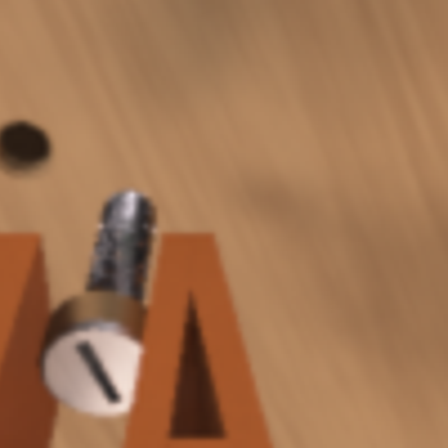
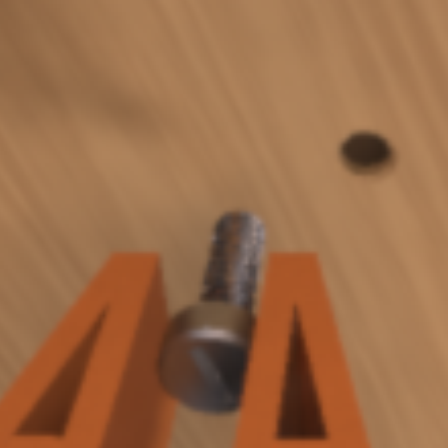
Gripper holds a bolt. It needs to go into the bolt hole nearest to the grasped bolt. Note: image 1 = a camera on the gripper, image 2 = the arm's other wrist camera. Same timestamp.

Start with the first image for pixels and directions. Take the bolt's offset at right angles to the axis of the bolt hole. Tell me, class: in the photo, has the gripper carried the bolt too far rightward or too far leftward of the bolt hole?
It has carried it too far rightward.

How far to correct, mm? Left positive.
10.9 mm

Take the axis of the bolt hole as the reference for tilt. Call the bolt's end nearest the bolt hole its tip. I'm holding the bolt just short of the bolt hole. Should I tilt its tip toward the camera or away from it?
Away from the camera.

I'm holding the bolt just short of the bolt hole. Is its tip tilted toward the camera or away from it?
Toward the camera.

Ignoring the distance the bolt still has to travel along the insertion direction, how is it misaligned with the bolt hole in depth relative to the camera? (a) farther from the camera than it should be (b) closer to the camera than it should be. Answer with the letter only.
b
